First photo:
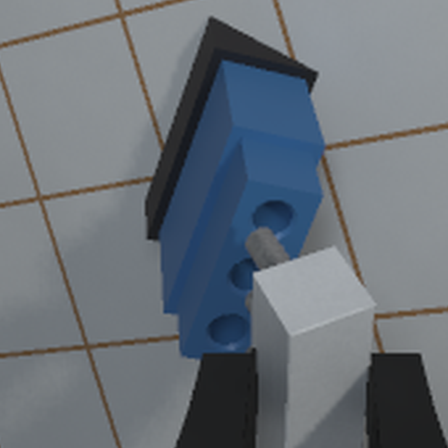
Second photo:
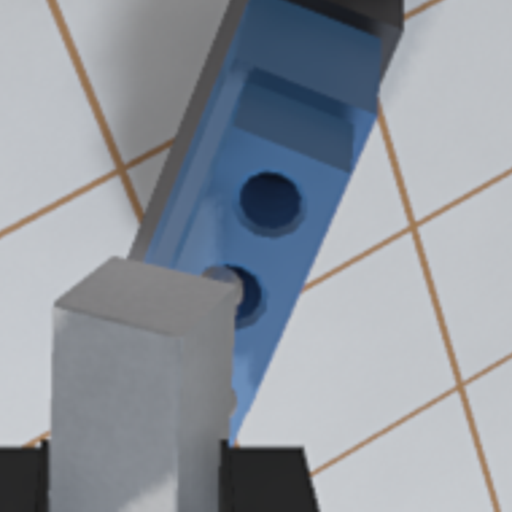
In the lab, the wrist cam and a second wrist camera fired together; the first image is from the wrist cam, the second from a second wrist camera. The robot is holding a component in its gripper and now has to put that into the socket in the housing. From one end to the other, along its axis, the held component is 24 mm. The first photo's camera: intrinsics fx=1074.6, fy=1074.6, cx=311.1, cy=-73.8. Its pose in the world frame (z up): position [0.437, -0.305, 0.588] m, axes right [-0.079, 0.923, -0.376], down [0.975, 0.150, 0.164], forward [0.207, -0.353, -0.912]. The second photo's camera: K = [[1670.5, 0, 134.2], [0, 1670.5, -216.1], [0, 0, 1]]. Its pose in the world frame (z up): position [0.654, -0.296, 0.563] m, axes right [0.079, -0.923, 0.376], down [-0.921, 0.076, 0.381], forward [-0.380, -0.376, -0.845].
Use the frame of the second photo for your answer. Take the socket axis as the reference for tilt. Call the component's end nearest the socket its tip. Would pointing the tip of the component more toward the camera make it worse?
No
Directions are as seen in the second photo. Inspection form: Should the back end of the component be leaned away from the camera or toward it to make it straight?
The back end should be leaned 2° away from the camera.
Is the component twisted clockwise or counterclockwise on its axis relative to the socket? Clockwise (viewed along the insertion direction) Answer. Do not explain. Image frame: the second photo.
counterclockwise
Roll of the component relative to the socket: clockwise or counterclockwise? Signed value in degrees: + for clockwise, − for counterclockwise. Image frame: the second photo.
-19
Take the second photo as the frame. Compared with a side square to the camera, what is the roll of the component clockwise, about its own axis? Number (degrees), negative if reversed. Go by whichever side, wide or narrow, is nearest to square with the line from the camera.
-36
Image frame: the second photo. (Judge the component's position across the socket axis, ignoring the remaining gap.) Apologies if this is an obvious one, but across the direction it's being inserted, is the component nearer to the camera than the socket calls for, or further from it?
further
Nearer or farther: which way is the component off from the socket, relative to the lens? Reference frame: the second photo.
Farther
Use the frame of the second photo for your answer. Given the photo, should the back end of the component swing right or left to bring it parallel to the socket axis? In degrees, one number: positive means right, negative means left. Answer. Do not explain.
+18
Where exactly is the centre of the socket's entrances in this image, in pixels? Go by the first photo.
[250, 277]
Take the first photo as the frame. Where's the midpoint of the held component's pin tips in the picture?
[258, 297]
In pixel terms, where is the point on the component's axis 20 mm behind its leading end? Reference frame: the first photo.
[314, 392]
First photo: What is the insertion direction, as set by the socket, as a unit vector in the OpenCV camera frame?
[-0.16, -0.37, 0.92]
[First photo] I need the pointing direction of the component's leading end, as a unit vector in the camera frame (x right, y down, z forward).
[-0.45, -0.41, 0.79]
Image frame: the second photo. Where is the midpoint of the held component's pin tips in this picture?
[216, 397]
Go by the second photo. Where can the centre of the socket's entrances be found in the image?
[230, 295]
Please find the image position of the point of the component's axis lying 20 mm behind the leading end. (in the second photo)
[129, 491]
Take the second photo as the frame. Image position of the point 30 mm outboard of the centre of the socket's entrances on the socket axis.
[196, 463]
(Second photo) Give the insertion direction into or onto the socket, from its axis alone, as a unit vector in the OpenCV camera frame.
[0.16, -0.22, 0.96]
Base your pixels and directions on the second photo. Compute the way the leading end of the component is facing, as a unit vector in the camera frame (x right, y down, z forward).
[0.45, -0.11, 0.89]
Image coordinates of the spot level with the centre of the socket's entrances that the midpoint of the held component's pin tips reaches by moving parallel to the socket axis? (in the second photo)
[228, 339]
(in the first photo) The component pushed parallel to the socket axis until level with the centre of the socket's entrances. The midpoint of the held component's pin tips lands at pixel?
[250, 252]
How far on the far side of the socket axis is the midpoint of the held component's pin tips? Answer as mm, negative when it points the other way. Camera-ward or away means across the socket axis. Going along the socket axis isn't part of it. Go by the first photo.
-5.2
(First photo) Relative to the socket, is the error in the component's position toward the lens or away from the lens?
Toward the lens
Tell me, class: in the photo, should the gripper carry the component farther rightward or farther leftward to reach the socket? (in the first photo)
It should carry it farther leftward.
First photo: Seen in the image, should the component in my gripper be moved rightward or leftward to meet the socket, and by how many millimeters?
Leftward, 0.8 mm
